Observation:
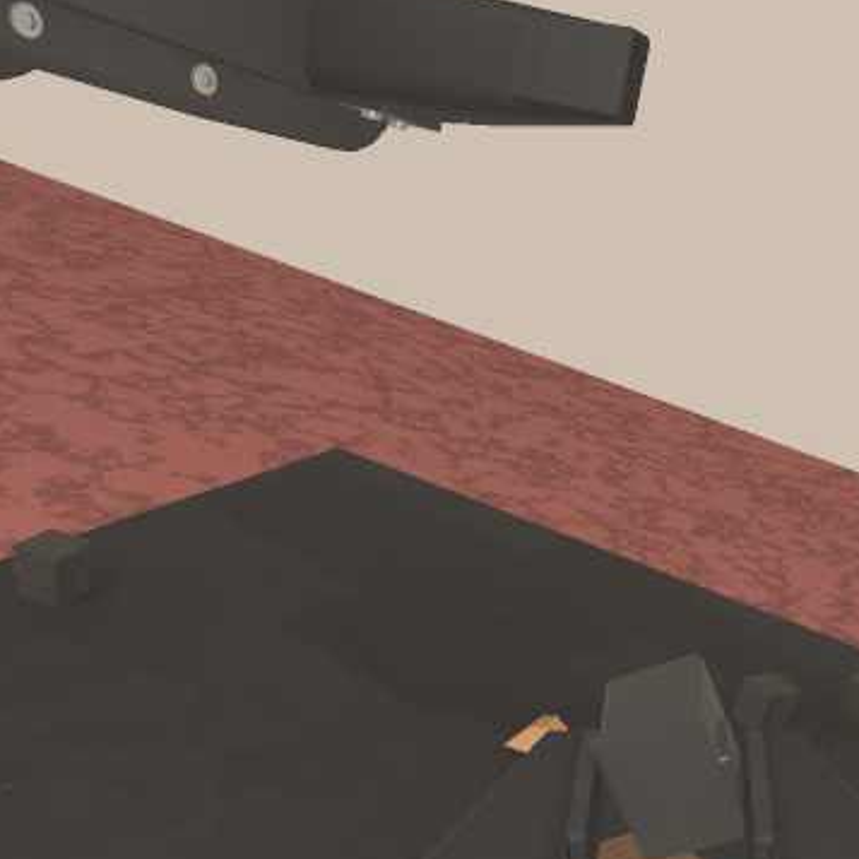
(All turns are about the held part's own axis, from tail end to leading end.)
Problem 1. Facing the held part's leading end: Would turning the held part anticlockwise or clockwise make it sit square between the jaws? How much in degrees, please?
anticlockwise, 20°
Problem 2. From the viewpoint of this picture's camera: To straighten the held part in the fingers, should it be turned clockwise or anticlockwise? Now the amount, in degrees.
clockwise, 20°
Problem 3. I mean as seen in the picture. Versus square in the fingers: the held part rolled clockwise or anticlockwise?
anticlockwise
